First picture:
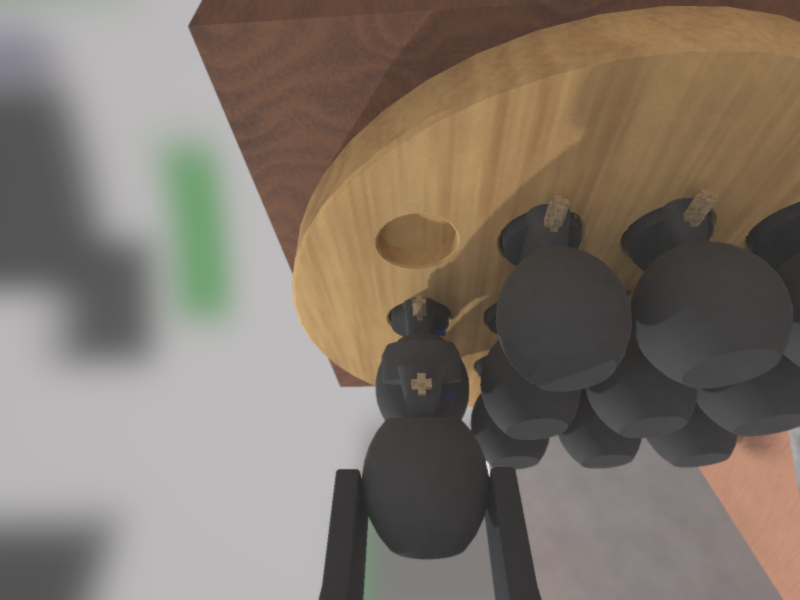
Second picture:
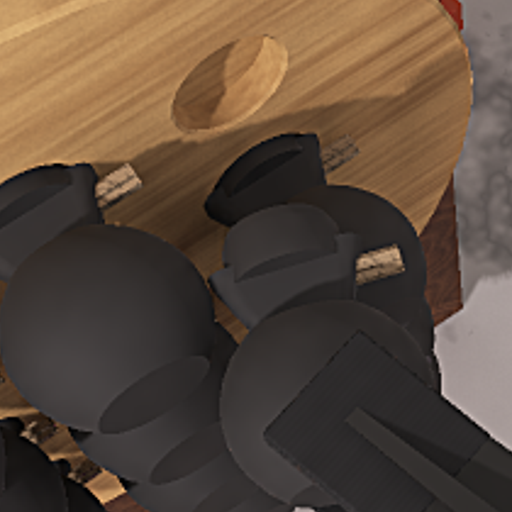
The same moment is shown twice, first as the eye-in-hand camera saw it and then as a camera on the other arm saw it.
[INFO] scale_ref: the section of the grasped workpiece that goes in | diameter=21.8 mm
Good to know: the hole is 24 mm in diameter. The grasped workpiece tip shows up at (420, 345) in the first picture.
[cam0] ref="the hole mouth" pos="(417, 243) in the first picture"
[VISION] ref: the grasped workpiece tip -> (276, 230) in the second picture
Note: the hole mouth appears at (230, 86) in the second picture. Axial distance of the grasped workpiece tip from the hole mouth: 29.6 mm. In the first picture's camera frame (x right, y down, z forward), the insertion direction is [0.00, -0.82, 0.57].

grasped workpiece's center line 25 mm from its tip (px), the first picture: (423, 438)
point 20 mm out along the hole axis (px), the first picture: (419, 298)
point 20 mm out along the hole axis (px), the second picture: (289, 165)
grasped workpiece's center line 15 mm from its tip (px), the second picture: (298, 303)
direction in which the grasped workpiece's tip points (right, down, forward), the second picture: [-0.31, -0.92, 0.24]
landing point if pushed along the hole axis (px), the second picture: (188, 112)
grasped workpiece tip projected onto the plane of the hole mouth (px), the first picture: (417, 262)
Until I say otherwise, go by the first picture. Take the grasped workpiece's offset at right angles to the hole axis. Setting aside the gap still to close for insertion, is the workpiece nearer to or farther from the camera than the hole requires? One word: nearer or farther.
farther
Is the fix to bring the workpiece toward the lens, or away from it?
Toward the lens, 9.2 mm.
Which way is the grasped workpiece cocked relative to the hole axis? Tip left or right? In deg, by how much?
left, 0.2°
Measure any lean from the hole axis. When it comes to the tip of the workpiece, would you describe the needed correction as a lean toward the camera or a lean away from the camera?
Away
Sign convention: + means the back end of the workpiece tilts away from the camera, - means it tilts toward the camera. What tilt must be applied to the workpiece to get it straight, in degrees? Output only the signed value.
-18.1
